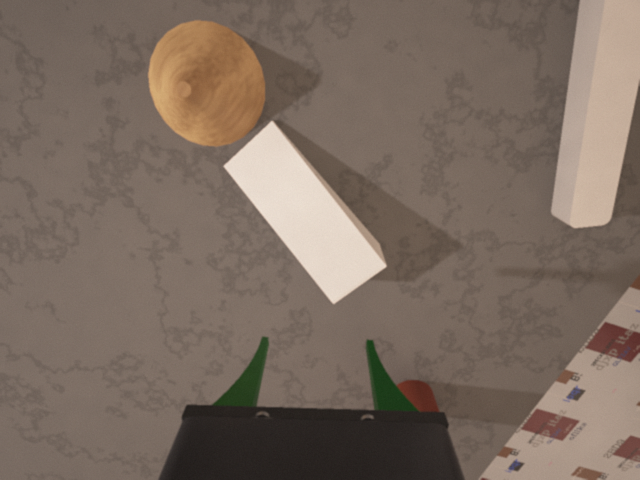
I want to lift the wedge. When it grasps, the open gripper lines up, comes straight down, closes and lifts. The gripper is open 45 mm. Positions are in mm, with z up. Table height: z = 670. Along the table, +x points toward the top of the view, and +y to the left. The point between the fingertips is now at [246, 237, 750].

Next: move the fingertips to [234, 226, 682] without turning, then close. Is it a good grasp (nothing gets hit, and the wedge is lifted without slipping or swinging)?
No

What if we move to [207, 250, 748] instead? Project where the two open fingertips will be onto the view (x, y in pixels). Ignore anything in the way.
[246, 400] and [334, 402]

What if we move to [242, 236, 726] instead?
[276, 316] and [361, 318]

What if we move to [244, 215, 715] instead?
[316, 302] and [397, 304]

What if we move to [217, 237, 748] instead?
[272, 384] and [362, 387]

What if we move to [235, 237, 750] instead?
[269, 358] and [364, 361]

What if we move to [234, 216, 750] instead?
[312, 361] and [407, 363]
